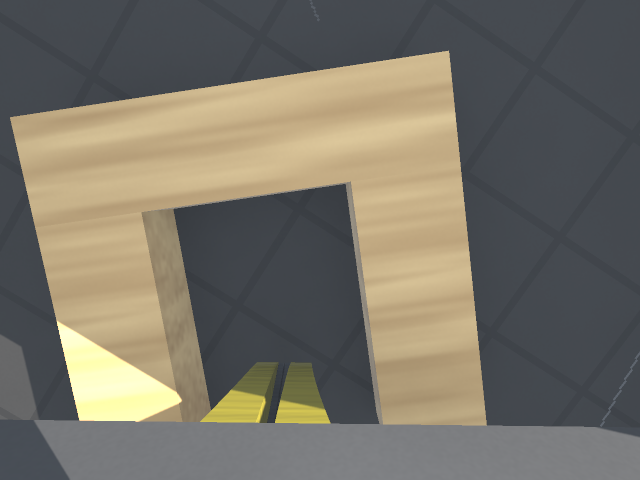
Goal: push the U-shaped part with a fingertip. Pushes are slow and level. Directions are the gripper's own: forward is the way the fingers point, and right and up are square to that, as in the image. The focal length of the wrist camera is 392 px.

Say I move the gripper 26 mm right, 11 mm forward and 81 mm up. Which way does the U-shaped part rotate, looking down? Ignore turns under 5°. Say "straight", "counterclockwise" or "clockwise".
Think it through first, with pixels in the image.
The push goes from (284, 368) to (382, 72).
In the image, it goes mostly up.
The center of mass is at (261, 251).
The push's line passes right of the center of mass.
Pushing up, right of the center of mass, turns it counterclockwise.
Answer: counterclockwise
